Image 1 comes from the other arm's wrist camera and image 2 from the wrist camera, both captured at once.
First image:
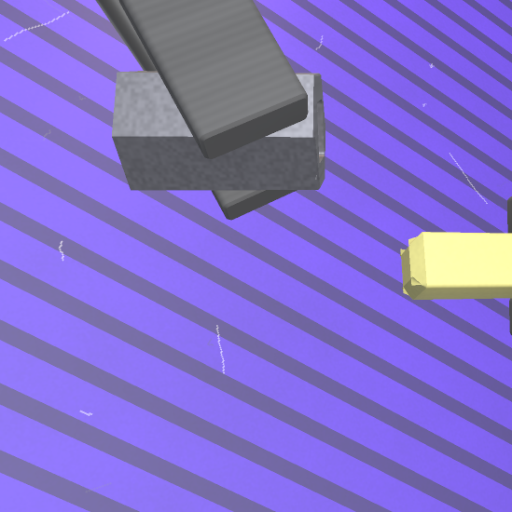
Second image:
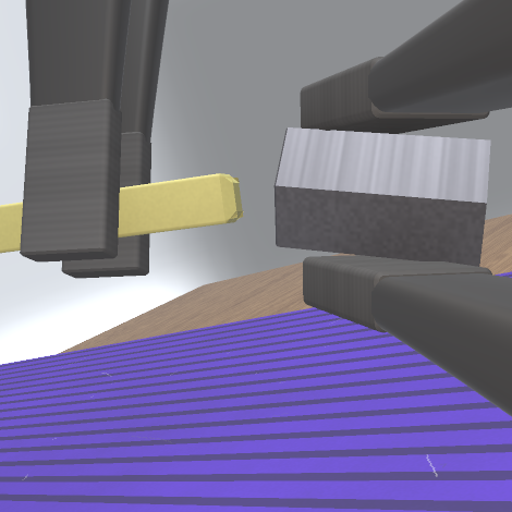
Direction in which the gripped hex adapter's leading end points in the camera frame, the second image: [-0.96, -0.08, 0.27]
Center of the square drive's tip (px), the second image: (237, 197)
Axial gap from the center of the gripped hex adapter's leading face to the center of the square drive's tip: 13.1 mm
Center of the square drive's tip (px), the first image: (405, 266)
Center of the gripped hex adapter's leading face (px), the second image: (287, 188)
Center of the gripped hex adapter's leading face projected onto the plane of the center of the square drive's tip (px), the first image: (396, 134)
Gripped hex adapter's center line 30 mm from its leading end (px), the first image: (135, 129)
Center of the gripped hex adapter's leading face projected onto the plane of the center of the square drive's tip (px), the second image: (208, 199)
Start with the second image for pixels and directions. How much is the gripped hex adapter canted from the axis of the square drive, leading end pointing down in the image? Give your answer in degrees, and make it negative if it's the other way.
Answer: -12.4
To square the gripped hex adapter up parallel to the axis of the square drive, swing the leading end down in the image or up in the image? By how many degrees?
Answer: Down, 12.4°
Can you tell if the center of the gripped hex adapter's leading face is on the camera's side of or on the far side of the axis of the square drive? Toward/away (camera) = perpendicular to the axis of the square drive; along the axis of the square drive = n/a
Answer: Camera's side
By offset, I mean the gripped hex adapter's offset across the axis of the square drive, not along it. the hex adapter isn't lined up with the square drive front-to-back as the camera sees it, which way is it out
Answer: forward, toward the camera
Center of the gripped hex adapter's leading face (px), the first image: (320, 130)
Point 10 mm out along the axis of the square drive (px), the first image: (345, 266)
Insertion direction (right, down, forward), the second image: [-0.97, 0.13, 0.22]
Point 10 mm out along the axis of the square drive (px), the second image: (289, 189)
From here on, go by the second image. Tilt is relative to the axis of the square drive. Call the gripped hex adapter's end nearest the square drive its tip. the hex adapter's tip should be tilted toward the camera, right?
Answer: yes
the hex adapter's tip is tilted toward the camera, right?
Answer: no
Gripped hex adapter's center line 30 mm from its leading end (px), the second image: (482, 204)
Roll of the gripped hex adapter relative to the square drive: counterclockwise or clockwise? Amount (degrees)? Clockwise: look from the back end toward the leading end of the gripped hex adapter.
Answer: Clockwise, 31.6°
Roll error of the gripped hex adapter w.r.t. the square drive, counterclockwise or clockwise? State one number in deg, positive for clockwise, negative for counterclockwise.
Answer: 31.6
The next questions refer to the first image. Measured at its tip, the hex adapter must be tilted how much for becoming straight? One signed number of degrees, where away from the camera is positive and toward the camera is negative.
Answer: +12.6°
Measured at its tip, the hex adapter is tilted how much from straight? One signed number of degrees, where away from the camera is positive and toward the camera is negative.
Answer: -12.6°
